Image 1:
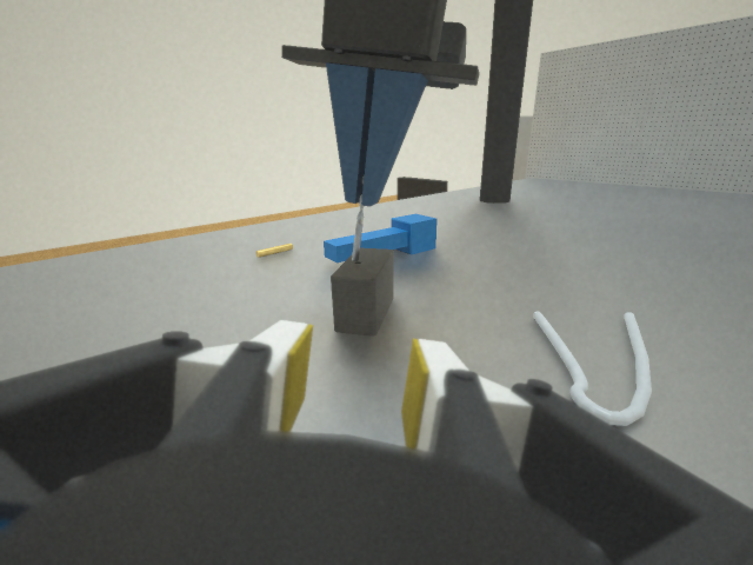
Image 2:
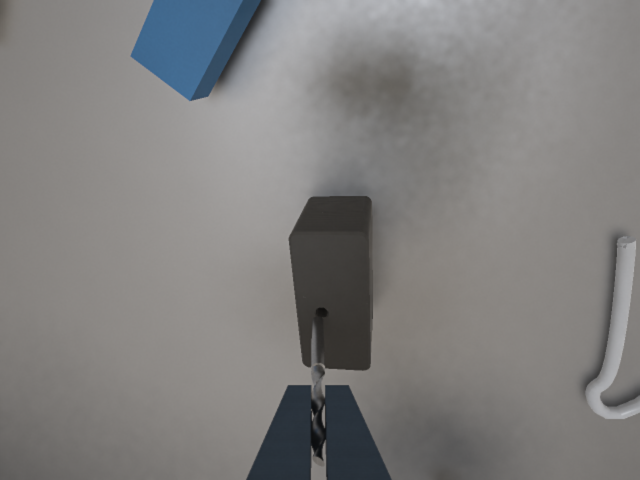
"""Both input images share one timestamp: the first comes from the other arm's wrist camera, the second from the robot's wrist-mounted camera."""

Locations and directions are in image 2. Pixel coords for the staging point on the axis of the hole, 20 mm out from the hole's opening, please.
[312, 351]

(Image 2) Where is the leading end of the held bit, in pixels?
[317, 320]

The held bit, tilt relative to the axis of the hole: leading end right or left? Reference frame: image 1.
left

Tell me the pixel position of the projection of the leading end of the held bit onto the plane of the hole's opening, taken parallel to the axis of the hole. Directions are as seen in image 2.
[318, 317]

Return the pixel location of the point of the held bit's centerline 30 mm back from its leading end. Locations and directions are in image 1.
[360, 213]

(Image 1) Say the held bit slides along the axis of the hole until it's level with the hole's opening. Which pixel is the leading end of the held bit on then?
[355, 263]

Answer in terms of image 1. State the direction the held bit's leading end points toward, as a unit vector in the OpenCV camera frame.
[-0.14, 0.91, 0.39]

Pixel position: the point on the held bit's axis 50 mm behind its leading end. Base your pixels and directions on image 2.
[318, 445]

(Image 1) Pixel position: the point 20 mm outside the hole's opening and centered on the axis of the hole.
[356, 231]

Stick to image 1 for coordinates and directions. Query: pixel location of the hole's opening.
[358, 262]

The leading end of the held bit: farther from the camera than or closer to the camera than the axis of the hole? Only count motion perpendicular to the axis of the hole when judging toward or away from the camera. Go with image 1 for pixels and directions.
closer

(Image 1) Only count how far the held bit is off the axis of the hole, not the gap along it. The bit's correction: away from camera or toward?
Away from the camera.

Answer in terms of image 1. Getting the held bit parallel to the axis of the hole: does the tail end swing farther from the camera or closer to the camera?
farther

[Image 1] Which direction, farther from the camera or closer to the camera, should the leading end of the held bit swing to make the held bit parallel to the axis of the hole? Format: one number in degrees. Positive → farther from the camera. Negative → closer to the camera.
-2

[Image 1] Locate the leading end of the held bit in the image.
[355, 260]

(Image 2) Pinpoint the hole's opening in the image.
[321, 313]

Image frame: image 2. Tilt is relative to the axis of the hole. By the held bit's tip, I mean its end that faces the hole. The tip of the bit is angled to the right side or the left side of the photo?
It is angled to the left side.
